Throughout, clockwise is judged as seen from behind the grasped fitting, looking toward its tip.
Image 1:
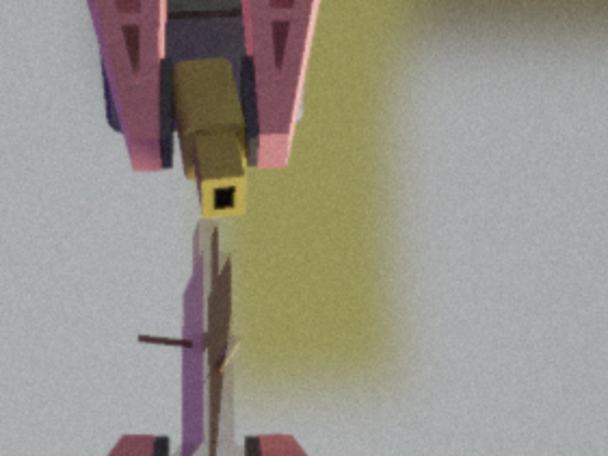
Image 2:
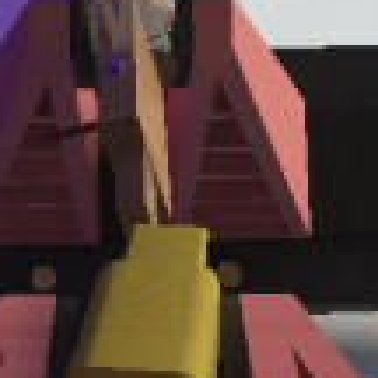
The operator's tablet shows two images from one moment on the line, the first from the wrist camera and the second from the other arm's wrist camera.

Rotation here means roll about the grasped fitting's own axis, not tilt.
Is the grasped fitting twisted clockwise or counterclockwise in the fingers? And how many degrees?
14.6° clockwise
